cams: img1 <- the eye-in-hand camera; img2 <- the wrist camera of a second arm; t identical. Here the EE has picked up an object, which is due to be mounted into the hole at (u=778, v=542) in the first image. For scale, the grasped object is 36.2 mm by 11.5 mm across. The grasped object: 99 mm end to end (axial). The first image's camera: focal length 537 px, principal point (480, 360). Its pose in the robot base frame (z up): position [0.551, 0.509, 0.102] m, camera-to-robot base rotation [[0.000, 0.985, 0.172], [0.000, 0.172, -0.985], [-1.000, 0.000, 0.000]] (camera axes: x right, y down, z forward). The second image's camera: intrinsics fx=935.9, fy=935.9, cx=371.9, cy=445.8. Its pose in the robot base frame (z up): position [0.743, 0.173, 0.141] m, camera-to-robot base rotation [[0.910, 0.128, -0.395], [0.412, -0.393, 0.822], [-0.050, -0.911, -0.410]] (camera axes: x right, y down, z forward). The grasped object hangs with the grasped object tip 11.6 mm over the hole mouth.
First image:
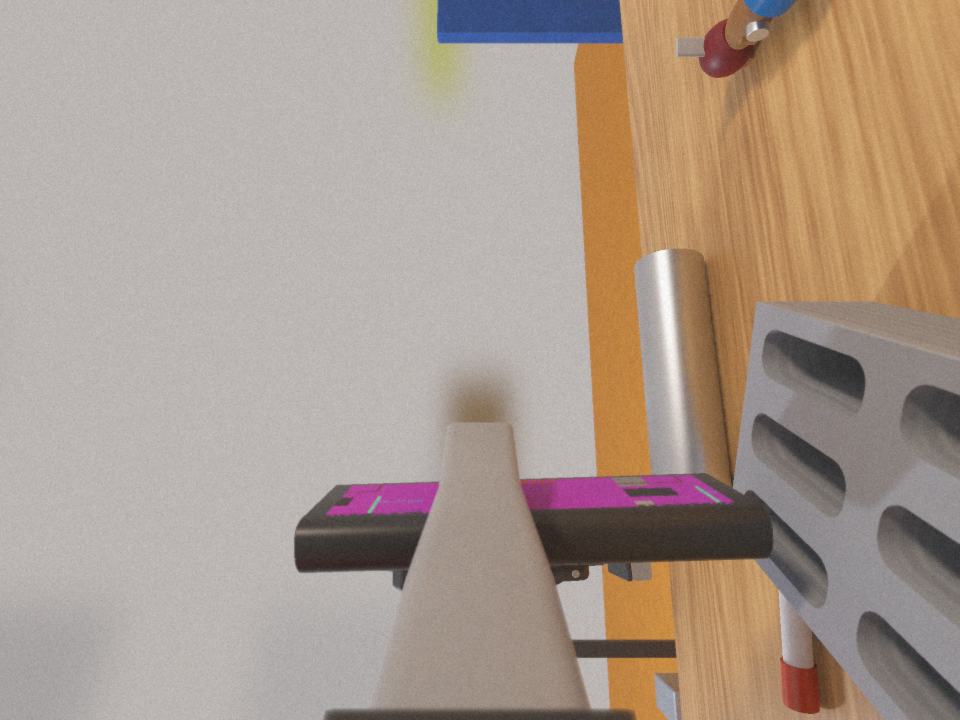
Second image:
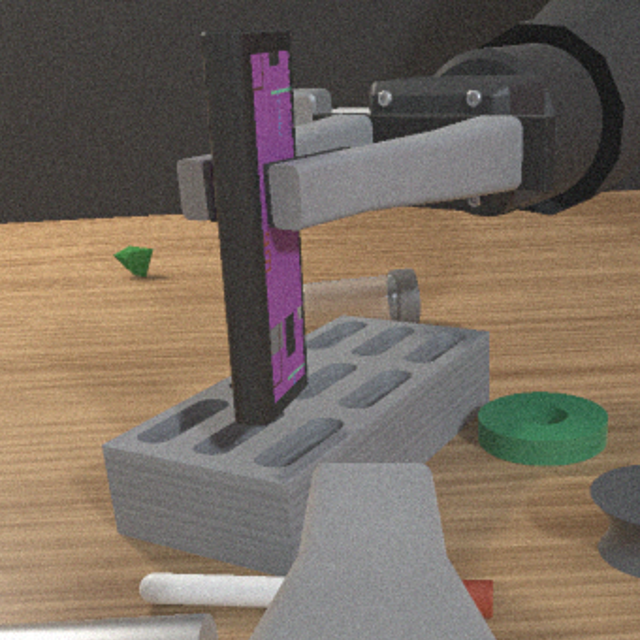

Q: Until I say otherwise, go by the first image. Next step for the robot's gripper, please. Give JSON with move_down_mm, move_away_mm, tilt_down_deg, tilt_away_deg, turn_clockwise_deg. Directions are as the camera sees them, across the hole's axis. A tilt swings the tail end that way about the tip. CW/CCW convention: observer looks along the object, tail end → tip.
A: {"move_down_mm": 7.2, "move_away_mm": 3.4, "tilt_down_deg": -2, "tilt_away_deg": -1, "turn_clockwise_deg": 13}
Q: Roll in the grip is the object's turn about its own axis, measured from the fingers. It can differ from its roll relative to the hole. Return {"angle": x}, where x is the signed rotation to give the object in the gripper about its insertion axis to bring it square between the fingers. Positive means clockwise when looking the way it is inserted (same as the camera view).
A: {"angle": 20}
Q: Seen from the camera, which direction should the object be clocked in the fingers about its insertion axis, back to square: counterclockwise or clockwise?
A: clockwise
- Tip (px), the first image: (732, 511)
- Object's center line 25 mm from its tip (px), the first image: (627, 514)
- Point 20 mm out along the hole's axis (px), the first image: (695, 542)
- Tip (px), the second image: (273, 401)
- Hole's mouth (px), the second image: (300, 441)
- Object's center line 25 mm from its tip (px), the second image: (267, 318)
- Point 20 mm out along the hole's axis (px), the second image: (295, 377)
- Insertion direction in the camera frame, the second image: [0.05, 0.91, 0.41]
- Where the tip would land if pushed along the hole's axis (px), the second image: (276, 438)
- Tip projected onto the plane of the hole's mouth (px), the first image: (781, 511)
